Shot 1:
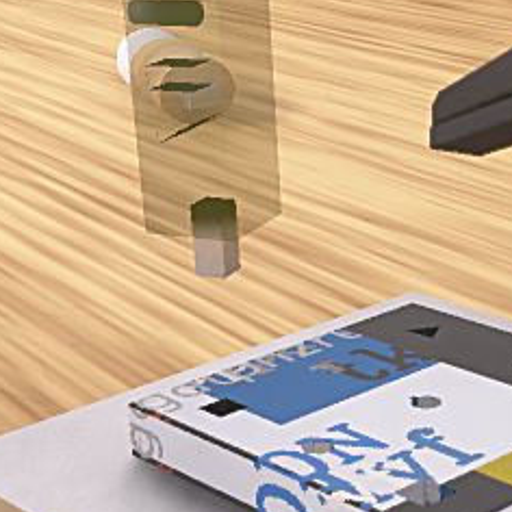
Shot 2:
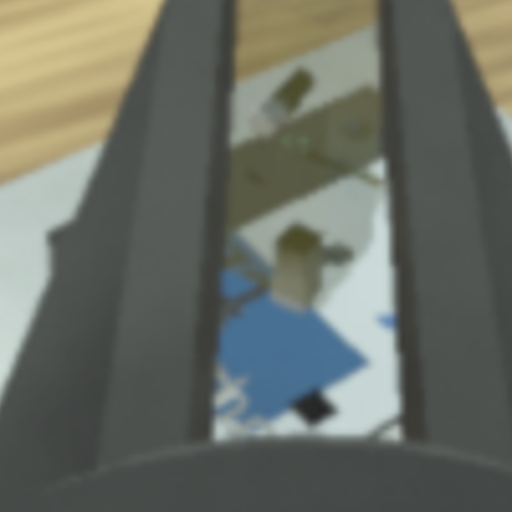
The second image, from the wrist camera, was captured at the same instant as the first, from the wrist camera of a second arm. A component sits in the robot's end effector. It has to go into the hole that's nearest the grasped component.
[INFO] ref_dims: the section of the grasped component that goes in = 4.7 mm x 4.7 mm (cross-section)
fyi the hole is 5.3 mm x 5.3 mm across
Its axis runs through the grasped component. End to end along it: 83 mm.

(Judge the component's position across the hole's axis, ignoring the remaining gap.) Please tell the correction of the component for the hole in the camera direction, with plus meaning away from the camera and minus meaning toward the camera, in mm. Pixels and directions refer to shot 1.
-2.9 mm
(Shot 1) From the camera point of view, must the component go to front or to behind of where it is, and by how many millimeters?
To front, 2.9 mm
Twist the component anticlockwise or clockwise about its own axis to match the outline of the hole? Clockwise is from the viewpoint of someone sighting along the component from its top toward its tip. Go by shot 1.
Clockwise
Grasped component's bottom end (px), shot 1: x=218, y=272
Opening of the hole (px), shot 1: x=223, y=407
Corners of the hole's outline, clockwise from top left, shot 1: x=197, y=408, x=225, y=397, x=248, y=407, x=220, y=417
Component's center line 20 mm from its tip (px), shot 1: x=207, y=130
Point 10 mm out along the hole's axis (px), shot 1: x=217, y=342
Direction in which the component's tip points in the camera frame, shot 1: [0.04, 0.89, 0.46]
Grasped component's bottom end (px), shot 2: x=296, y=296
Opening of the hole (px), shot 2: x=314, y=408
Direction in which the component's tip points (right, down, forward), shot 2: [-0.03, 0.87, 0.49]
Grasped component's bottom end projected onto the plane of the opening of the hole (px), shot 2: x=292, y=402
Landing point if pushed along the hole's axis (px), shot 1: x=228, y=399
